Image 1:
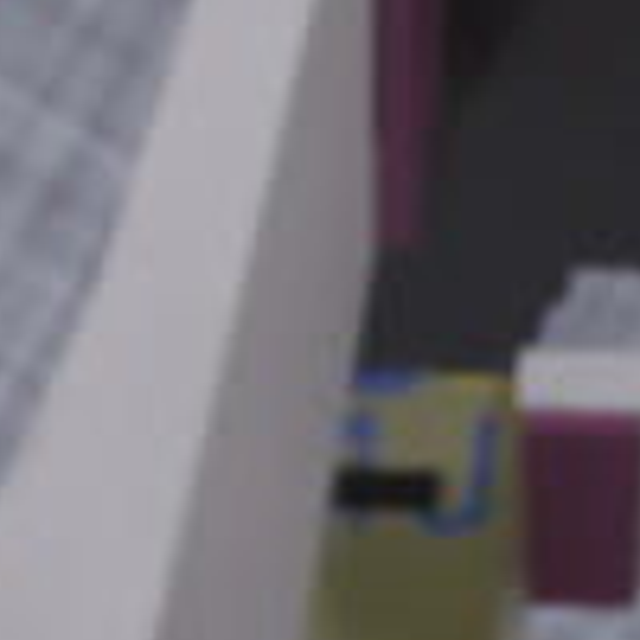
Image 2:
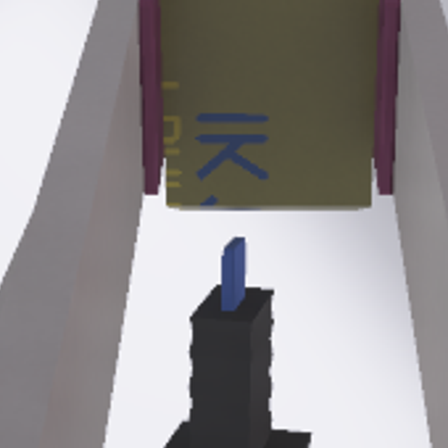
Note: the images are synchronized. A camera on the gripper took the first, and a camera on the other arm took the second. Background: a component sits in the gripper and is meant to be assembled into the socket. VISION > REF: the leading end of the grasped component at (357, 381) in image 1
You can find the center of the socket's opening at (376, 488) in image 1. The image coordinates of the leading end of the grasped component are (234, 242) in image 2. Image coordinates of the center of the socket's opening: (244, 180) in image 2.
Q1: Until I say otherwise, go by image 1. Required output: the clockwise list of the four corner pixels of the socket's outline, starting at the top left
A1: (315, 468), (440, 470), (437, 509), (311, 507)
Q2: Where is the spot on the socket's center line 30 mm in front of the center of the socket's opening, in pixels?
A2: (347, 194)
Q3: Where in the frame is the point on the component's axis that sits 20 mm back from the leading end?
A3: (470, 190)
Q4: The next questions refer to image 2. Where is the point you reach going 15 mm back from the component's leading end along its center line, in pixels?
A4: (232, 363)
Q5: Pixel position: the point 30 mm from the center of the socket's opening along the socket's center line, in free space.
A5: (245, 378)
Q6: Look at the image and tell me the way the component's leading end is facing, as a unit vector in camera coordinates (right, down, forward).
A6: [0.02, -1.00, -0.02]
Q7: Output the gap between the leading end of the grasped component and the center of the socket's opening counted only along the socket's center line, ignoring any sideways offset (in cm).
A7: 0.95
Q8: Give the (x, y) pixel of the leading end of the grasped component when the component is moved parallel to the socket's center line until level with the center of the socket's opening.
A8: (233, 176)
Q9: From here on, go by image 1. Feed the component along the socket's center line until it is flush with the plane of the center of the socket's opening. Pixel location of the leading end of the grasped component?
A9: (366, 468)
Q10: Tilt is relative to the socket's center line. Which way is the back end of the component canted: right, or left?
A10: It's canted right.
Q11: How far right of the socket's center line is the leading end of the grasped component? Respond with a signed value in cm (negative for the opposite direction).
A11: -0.05
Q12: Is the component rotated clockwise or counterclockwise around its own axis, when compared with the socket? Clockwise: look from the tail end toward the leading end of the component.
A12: Counterclockwise
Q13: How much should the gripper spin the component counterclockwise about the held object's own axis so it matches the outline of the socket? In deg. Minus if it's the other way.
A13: -12
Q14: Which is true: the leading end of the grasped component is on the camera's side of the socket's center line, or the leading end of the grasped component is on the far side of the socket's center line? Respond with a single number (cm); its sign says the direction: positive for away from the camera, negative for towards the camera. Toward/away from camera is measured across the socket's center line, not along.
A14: 0.14
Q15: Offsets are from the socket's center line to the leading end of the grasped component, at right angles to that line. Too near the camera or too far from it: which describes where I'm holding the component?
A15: Too far from it.
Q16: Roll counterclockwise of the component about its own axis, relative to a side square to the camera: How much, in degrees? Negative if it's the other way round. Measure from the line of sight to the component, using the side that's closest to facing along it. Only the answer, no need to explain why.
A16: 34
